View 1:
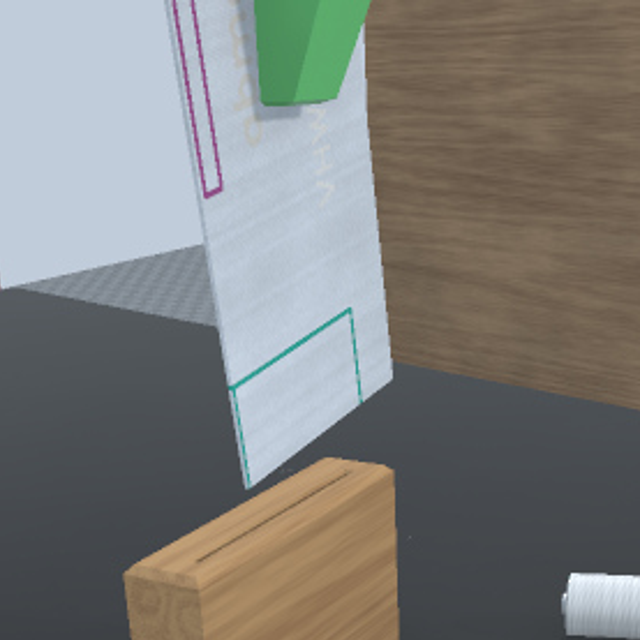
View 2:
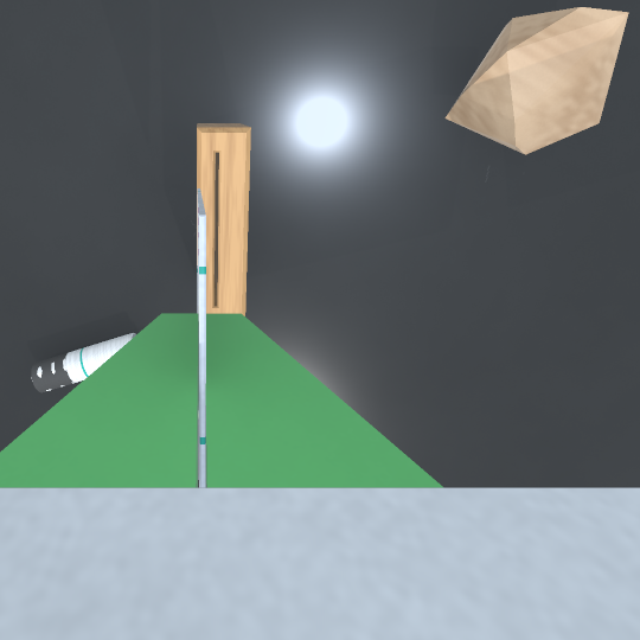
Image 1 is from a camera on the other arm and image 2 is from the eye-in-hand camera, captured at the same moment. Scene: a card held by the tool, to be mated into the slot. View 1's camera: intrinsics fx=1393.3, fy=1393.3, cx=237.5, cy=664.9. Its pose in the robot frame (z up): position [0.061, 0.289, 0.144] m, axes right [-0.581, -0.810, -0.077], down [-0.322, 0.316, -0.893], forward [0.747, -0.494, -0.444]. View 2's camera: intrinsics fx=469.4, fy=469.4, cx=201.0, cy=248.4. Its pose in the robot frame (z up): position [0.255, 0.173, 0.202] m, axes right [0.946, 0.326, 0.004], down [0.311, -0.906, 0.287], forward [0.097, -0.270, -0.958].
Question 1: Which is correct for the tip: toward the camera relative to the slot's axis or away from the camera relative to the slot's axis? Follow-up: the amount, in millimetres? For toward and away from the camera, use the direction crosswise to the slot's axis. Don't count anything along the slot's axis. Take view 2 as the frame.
away, 9.0 mm

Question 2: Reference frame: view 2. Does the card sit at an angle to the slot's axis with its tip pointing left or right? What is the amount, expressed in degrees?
left, 1 degree

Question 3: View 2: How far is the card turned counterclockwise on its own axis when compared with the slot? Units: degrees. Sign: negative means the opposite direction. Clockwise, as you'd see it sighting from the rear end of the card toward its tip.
0

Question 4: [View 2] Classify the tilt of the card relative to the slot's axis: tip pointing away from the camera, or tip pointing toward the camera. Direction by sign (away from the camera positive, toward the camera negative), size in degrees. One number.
7

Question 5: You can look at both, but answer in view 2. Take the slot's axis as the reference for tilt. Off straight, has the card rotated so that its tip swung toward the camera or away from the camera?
Away from the camera

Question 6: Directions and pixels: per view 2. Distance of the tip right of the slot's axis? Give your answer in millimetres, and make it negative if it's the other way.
-6.5

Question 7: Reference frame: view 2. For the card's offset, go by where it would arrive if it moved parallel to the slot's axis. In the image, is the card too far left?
Yes

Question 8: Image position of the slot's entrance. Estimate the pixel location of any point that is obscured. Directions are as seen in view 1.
[276, 512]

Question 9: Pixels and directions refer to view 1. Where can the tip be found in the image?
[323, 430]

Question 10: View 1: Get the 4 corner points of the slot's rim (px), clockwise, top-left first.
[194, 558], [343, 471], [348, 472], [200, 559]

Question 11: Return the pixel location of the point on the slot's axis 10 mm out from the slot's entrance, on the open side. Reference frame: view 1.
[273, 464]

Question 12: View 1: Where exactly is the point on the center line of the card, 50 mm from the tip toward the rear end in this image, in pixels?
[289, 170]

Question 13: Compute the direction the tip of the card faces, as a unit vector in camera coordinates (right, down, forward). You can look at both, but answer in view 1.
[0.15, 0.84, 0.52]

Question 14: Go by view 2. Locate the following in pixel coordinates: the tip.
[198, 273]

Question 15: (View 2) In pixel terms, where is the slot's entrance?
[216, 233]

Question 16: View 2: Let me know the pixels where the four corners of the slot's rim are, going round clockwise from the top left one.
[214, 155], [219, 155], [217, 304], [213, 304]

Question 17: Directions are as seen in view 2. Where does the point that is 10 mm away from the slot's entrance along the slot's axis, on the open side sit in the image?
[217, 241]

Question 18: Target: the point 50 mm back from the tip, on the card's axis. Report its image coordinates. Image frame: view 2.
[200, 325]

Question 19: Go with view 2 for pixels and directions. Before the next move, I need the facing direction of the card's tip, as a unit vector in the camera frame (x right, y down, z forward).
[-0.01, -0.17, 0.99]

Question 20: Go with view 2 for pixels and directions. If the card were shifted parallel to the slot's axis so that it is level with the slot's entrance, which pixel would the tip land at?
[198, 259]

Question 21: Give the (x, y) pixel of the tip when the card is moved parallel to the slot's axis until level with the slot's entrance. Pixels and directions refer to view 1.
[327, 501]

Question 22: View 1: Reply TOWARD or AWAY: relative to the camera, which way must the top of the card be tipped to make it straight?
AWAY

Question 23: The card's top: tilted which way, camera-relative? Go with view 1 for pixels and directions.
Toward the camera.

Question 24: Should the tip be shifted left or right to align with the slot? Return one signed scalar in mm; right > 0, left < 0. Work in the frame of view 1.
-10.2

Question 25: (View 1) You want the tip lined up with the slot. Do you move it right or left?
left
